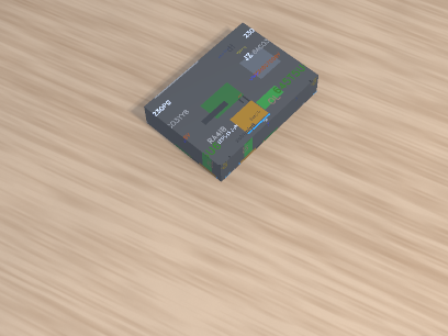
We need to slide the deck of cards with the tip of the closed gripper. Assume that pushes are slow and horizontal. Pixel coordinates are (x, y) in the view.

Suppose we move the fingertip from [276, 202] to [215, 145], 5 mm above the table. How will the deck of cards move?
It slides, and turns clockwise by about 20° (seen from above).
